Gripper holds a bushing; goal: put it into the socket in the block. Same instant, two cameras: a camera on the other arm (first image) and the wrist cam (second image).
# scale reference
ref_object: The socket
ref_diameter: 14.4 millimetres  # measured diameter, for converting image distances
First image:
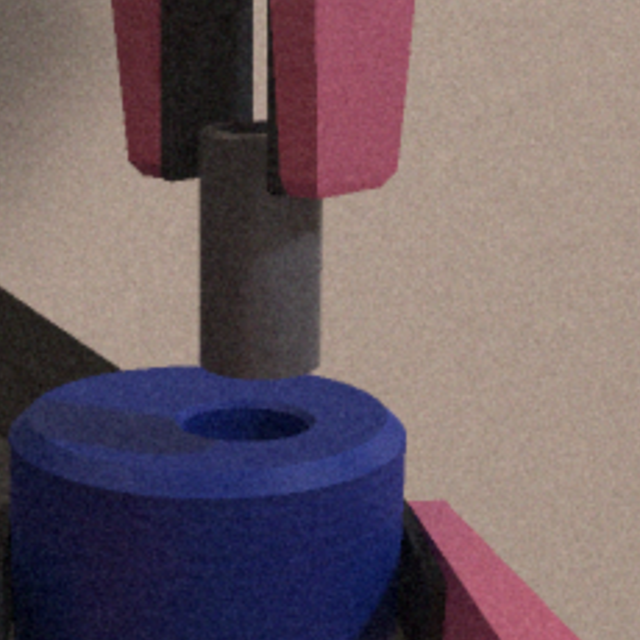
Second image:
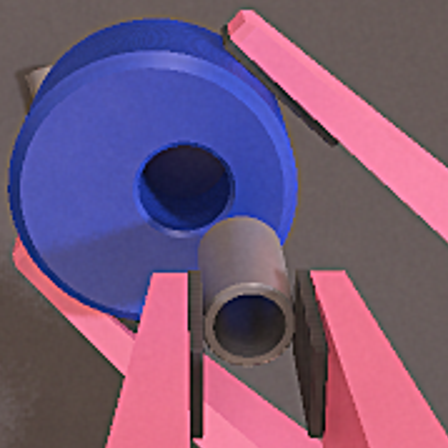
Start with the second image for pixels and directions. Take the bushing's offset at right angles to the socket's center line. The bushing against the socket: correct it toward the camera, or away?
toward the camera

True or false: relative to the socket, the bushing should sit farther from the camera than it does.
False

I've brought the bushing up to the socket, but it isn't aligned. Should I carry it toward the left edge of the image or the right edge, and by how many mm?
The left edge, 7.8 mm

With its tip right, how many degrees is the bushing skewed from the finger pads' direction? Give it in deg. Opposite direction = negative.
-1
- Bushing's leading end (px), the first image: (260, 362)
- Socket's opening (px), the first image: (245, 419)
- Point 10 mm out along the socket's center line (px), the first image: (246, 335)
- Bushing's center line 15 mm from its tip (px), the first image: (260, 223)
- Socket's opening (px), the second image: (184, 190)
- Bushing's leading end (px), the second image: (239, 255)
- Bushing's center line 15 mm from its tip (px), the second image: (245, 295)
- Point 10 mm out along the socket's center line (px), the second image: (184, 211)
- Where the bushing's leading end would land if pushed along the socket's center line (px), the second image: (237, 232)
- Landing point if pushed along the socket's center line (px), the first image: (258, 450)
